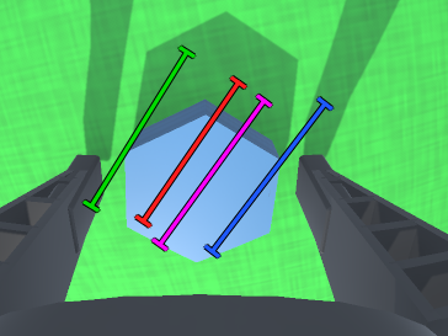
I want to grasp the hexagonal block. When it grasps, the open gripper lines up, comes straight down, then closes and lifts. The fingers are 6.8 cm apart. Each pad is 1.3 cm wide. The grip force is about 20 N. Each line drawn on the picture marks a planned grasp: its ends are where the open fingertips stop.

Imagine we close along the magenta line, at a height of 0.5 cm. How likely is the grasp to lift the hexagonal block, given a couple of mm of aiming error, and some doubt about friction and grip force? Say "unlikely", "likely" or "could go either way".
likely
